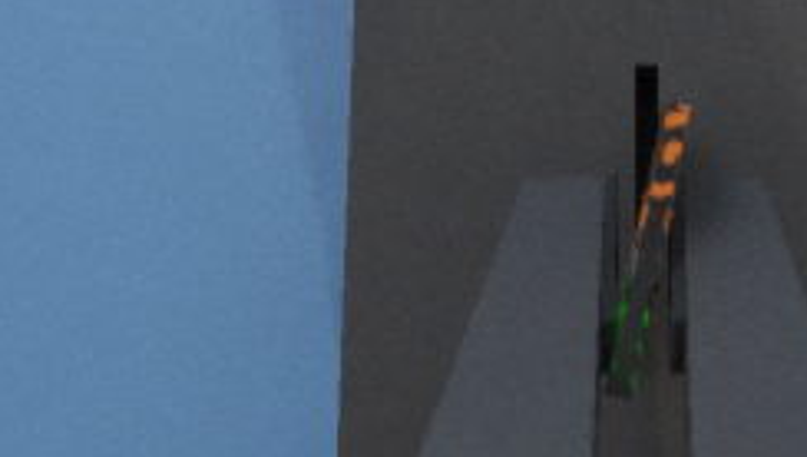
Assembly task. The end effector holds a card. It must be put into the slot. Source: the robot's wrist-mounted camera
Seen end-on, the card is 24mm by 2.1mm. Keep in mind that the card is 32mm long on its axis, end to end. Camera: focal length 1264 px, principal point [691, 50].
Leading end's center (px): [647, 226]
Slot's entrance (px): [646, 177]
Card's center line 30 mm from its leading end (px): [649, 246]
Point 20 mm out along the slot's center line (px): [647, 169]
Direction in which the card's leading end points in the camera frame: [-0.04, 0.08, 1.00]

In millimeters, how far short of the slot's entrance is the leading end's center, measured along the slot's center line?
Hard to tell from nearly end-on: about 0 to 6 mm. A look from the side would settle it.
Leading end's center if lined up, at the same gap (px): [646, 177]
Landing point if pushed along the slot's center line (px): [647, 226]
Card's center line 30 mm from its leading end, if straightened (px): [648, 226]

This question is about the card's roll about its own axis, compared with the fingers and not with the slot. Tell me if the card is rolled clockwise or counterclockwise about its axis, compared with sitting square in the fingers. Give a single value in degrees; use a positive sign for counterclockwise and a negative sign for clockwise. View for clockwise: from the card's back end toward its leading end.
-12

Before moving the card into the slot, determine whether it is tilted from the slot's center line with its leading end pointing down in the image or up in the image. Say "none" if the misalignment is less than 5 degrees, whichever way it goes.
none

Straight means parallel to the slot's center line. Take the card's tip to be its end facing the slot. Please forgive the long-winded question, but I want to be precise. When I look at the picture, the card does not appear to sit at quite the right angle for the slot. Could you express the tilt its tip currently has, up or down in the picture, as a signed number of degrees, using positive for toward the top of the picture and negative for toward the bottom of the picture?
+3°

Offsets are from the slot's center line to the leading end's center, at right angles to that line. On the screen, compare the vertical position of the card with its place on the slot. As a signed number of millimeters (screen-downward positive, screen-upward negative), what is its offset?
+5.2 mm

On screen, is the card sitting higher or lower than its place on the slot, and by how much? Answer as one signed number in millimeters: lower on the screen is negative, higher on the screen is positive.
-5.2 mm

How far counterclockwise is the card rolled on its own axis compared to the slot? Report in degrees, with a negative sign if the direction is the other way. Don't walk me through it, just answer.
-12
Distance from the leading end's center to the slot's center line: 5.2 mm
